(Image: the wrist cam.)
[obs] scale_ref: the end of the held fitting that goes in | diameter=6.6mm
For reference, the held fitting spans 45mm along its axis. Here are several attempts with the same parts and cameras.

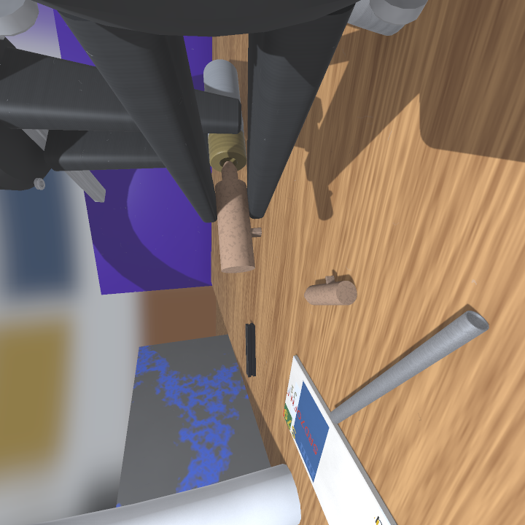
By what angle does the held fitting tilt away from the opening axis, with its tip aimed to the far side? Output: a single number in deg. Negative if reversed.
0.0
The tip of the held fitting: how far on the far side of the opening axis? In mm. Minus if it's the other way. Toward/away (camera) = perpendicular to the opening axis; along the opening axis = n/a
0.0
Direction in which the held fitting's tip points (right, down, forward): [-0.11, -0.97, 0.24]

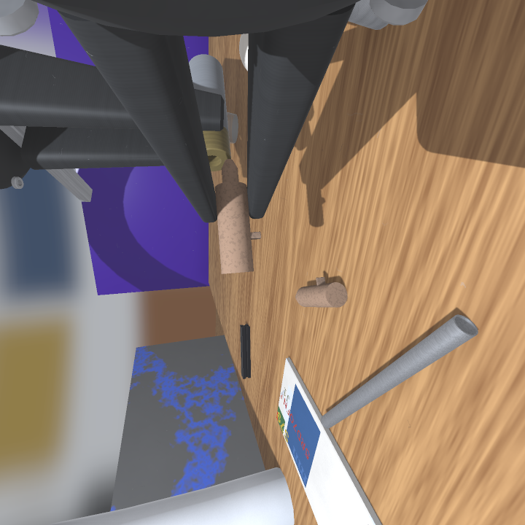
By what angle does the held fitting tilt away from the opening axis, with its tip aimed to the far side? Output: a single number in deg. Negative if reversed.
-10.5
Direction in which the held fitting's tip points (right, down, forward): [-0.08, -1.00, 0.06]

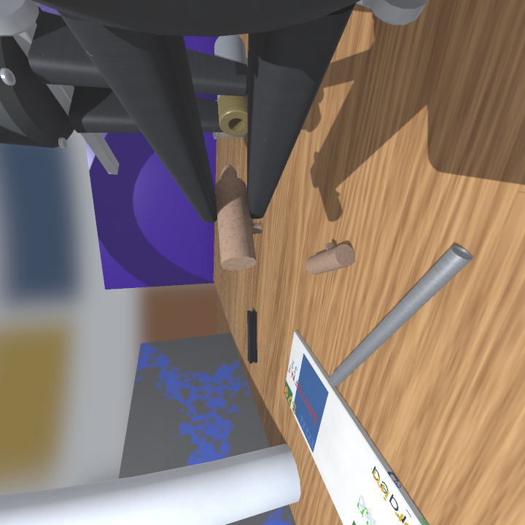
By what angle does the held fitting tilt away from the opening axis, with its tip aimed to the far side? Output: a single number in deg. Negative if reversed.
8.8
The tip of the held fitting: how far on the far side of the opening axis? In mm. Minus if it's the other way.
-0.7
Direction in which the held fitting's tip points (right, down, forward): [-0.13, -0.91, 0.40]
